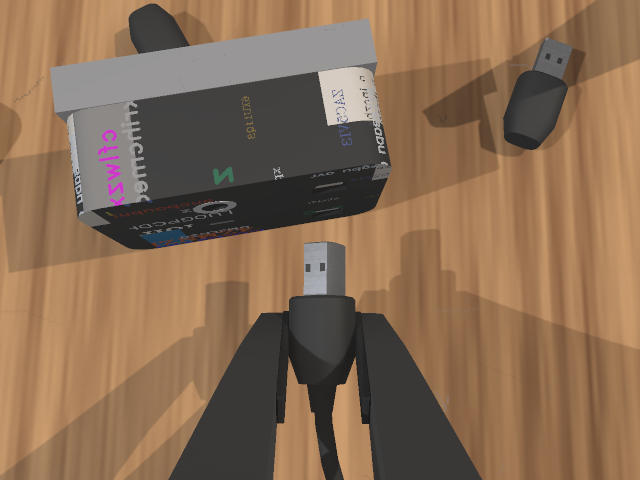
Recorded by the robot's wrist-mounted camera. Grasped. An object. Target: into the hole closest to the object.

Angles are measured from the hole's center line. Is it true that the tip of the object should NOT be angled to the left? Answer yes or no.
no
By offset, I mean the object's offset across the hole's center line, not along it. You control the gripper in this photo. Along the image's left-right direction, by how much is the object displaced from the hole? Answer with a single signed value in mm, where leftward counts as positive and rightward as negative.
+3.9 mm
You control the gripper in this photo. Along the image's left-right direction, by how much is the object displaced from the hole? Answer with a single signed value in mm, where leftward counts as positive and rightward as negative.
+3.9 mm
